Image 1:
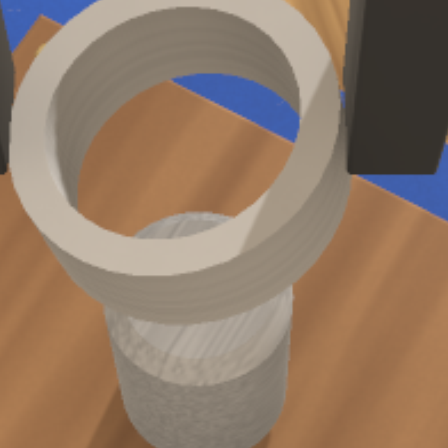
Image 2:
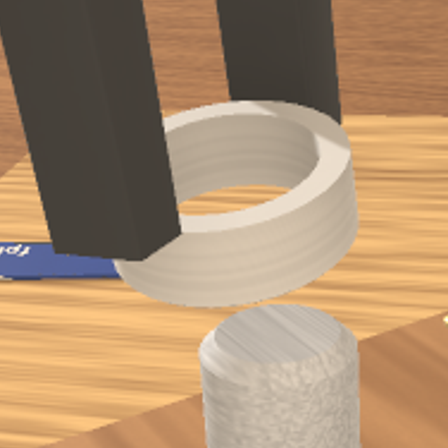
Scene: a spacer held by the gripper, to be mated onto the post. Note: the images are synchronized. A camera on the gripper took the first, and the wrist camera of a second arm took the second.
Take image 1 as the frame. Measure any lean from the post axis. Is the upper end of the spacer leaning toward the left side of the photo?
Yes

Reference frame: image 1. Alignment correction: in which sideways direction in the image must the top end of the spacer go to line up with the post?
Right

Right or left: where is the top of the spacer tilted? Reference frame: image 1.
left

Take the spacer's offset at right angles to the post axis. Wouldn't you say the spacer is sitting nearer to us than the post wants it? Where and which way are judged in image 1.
No

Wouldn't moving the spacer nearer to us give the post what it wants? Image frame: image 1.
Yes
